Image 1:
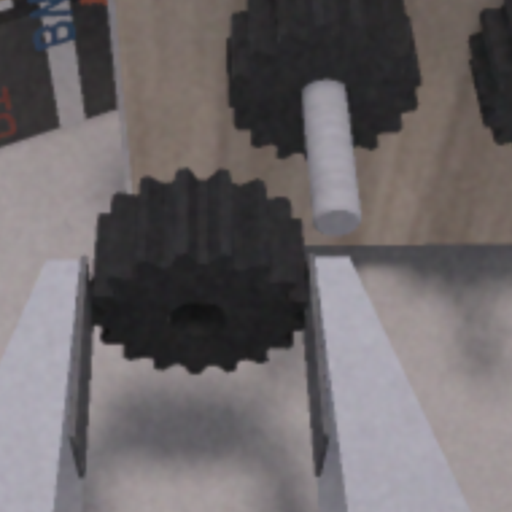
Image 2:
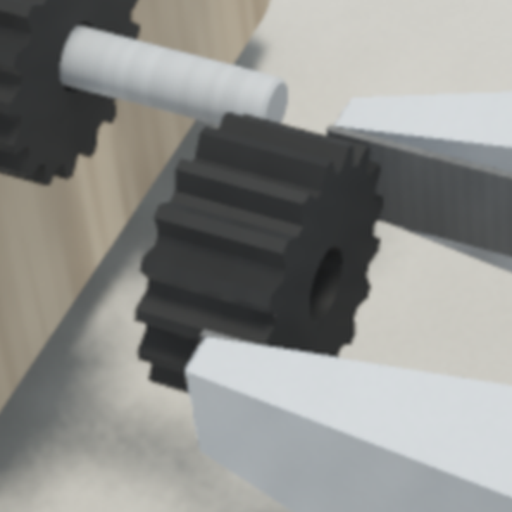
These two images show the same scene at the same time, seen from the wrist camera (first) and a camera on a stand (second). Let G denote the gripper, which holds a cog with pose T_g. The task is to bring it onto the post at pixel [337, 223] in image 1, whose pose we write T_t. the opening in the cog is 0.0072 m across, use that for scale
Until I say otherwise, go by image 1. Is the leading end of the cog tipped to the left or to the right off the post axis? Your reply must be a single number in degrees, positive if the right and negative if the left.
0

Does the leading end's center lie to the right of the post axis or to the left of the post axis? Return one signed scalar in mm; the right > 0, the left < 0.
-17.3

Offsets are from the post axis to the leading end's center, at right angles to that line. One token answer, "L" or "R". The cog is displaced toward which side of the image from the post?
L

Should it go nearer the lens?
Yes

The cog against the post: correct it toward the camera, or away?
toward the camera
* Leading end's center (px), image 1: (199,236)
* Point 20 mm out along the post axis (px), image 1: (352,362)
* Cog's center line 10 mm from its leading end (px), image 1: (198,302)
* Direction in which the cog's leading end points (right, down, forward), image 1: [0.01, -0.82, 0.57]
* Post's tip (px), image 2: (276,108)
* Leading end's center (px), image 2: (202,249)
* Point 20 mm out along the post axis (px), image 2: (470,159)
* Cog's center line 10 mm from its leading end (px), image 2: (301,277)
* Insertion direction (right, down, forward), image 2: [-0.94, -0.23, 0.25]
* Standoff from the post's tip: 0.3 mm
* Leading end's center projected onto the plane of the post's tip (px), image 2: (200,248)
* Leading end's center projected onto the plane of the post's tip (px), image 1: (199,235)

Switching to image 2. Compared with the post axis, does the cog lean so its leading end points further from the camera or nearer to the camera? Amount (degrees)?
0°

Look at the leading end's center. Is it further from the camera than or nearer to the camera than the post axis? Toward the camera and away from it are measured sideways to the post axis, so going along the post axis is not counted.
Nearer

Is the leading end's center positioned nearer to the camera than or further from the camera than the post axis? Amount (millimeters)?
Nearer, 9.5 mm
